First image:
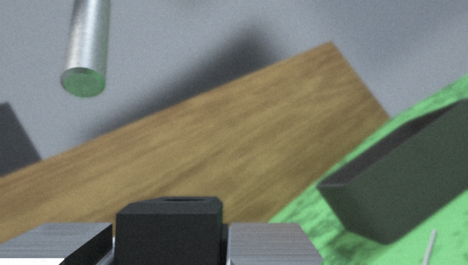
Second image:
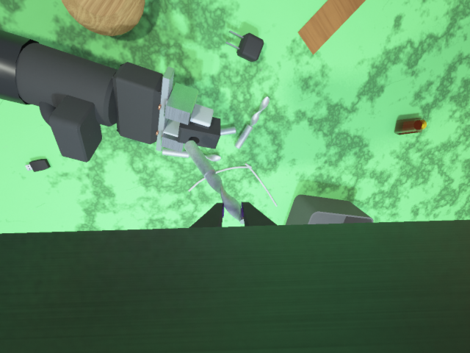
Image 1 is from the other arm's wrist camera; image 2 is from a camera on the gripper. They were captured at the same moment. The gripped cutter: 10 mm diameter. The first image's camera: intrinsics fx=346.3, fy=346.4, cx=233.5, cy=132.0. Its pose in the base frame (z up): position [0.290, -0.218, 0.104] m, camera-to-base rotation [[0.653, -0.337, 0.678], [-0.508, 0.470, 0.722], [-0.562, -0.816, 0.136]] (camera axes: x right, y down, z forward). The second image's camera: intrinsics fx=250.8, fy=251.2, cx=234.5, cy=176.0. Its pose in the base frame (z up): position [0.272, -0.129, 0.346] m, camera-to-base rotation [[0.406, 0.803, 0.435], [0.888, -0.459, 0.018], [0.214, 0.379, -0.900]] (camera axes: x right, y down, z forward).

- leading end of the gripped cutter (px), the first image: (82, 86)
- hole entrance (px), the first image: (183, 199)
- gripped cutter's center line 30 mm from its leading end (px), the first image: (91, 12)
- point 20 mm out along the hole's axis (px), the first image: (185, 118)
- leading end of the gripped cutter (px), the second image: (189, 144)
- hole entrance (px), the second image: (194, 140)
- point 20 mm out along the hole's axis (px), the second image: (192, 156)
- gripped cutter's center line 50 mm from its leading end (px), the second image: (219, 188)
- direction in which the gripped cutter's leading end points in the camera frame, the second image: [-0.53, -0.69, 0.49]
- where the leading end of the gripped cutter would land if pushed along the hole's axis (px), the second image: (191, 121)
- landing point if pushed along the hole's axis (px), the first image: (75, 201)
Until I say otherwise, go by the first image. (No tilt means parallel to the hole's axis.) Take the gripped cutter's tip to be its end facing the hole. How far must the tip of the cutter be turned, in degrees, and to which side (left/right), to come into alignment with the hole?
2 degrees, left
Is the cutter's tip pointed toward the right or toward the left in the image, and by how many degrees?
Toward the right, 2°
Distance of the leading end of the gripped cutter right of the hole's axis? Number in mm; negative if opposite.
-24.2
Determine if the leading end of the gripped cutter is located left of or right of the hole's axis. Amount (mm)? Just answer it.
left, 24.2 mm
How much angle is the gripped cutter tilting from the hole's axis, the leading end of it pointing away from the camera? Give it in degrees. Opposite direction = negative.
-30
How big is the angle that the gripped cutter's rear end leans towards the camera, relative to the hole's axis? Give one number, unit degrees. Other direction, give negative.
-30
